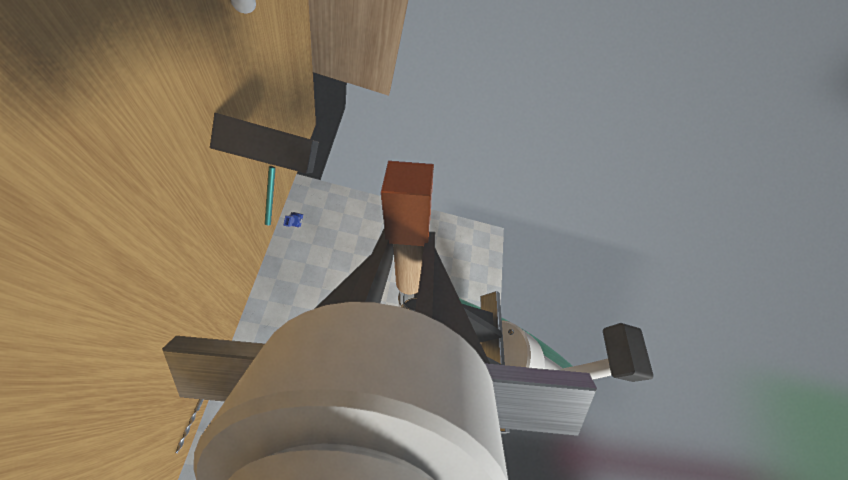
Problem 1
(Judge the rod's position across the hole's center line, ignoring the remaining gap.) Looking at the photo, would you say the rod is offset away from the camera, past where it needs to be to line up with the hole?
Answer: Yes
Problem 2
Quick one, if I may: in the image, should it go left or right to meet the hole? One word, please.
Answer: right
